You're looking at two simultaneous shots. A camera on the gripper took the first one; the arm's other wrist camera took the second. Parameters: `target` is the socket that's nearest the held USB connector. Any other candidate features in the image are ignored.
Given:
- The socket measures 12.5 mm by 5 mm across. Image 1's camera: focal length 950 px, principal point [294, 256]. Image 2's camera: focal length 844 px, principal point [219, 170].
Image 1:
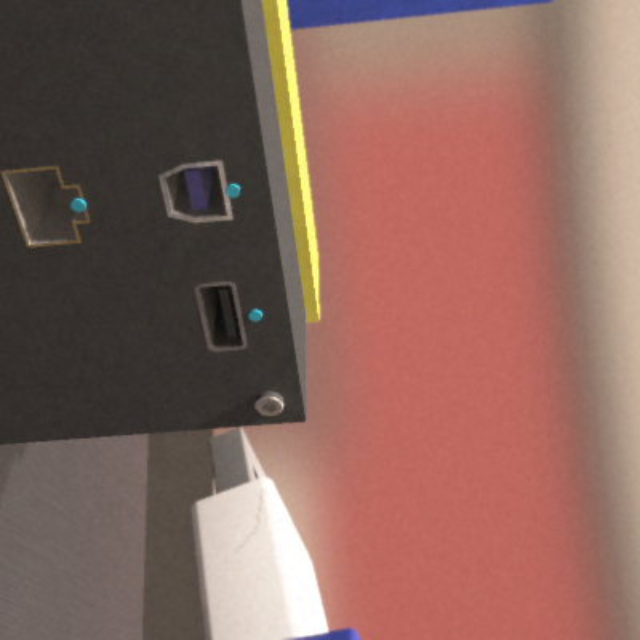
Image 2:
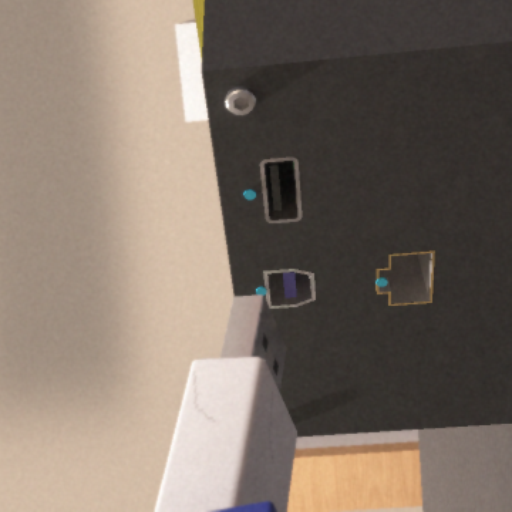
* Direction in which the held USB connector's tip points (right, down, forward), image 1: [-0.17, -0.51, 0.84]
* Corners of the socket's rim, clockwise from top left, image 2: [263, 162], [294, 159], [298, 218], [269, 220]
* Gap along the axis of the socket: 29.3 mm
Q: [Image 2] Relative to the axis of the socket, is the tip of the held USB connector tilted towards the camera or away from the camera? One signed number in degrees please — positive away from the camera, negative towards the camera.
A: -4.5
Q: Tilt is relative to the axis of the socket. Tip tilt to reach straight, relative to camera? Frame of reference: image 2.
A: 4.5° away from the camera.
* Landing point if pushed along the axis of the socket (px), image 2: [255, 192]
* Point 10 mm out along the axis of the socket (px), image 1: [216, 362]
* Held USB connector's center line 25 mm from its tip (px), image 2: [229, 489]
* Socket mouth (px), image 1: [221, 317]
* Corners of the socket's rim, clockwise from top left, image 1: [198, 287], [231, 284], [243, 346], [212, 348]
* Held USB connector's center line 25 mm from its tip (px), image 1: [269, 626]
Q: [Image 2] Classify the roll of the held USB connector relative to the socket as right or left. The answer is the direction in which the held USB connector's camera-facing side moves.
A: Left
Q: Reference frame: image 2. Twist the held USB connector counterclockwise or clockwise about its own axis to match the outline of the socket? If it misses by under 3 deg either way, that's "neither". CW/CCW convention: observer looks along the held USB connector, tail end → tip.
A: Clockwise
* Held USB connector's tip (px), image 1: [240, 463]
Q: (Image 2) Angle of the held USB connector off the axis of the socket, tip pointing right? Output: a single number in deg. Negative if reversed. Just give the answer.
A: 10.8
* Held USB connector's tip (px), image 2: [260, 322]
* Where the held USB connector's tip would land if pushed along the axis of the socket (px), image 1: [250, 315]
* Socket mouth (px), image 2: [281, 191]
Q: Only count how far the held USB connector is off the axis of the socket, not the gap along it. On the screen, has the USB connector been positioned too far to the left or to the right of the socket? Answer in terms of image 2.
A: It has been positioned too far to the left.
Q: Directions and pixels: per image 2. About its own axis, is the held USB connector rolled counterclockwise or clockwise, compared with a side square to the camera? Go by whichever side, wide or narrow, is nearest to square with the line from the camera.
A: Counterclockwise
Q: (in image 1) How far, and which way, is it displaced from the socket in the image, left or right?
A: 4.4 mm right
